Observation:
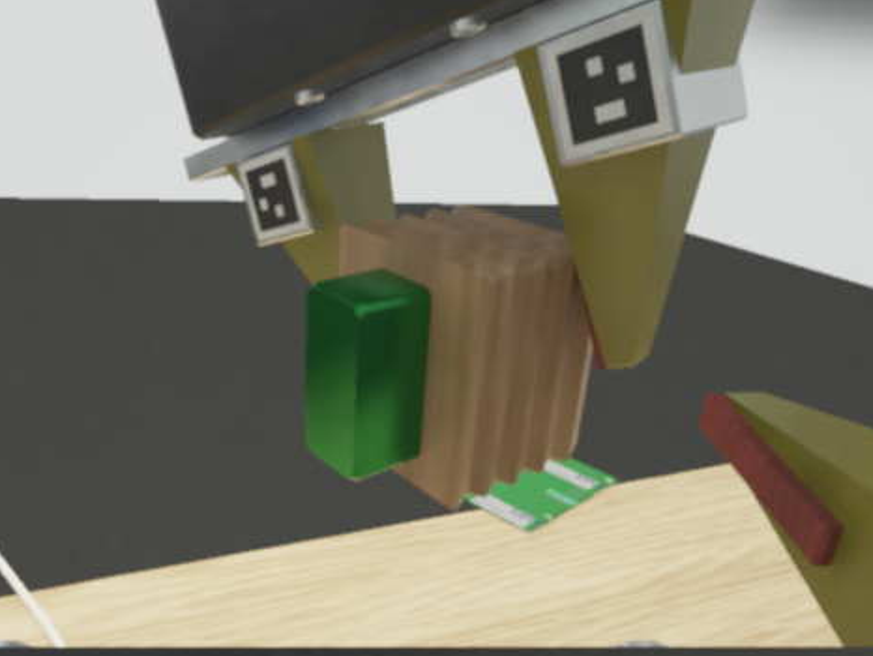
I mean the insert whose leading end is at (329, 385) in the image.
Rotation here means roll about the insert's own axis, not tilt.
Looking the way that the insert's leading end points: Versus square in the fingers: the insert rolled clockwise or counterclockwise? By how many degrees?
counterclockwise, 22 degrees
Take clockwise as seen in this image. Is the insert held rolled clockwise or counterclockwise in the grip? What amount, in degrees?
clockwise, 22 degrees
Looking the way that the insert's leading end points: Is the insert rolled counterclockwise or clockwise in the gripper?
counterclockwise
